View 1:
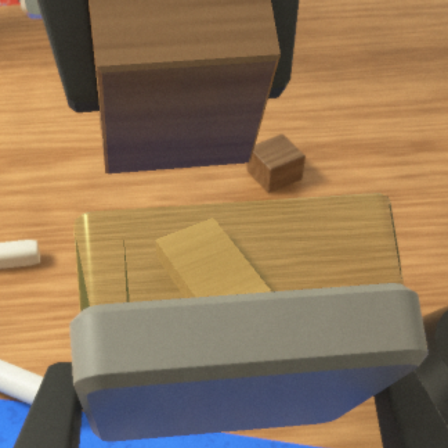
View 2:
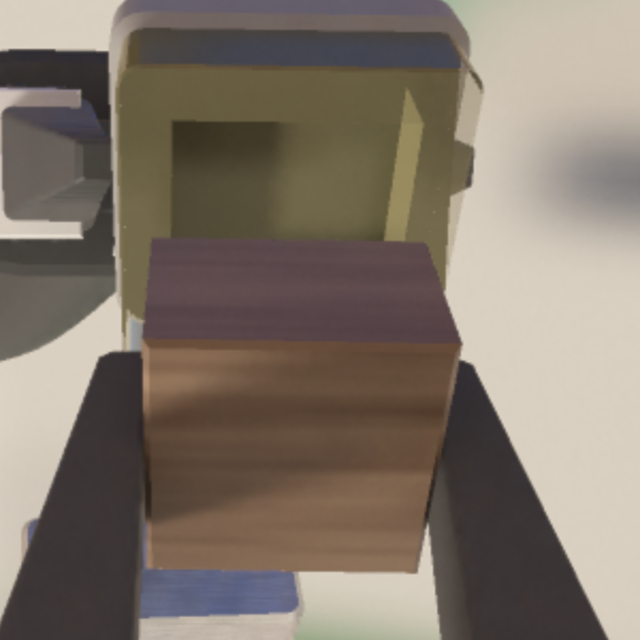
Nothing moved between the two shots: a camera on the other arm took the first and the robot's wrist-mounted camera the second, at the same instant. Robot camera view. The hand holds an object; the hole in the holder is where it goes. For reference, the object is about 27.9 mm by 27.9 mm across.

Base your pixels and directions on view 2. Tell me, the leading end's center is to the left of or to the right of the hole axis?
left
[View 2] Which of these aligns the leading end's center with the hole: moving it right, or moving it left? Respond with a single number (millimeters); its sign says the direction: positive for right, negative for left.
+3.1
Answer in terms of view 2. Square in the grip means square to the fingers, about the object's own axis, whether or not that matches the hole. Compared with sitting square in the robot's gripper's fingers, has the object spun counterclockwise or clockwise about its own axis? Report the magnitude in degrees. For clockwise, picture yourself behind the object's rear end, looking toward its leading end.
0°
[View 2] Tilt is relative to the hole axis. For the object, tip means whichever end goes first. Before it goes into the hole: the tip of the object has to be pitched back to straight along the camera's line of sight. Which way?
Toward the lens
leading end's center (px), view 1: [183, 123]
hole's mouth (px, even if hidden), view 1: [217, 266]
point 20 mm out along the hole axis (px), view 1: [205, 155]
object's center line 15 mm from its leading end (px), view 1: [173, 47]
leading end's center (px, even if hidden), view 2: [279, 351]
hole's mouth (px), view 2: [288, 235]
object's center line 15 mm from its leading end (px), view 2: [288, 434]
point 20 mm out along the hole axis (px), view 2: [302, 319]
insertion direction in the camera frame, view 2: [-0.01, -0.63, 0.78]
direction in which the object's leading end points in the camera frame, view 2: [0.01, -0.60, 0.80]
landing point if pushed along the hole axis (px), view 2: [264, 236]
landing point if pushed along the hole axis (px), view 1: [199, 267]
